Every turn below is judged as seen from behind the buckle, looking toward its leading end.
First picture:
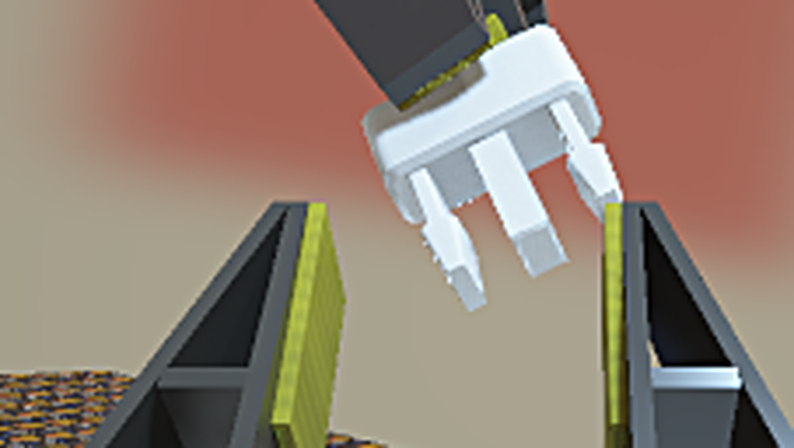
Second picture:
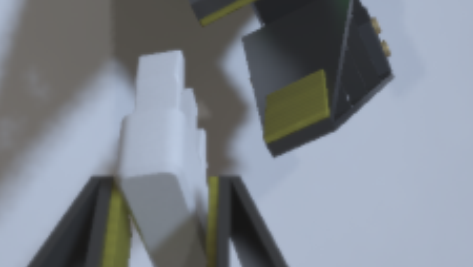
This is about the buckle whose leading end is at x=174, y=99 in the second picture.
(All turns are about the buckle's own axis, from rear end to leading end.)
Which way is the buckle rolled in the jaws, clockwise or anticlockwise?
anticlockwise

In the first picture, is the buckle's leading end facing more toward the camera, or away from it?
toward
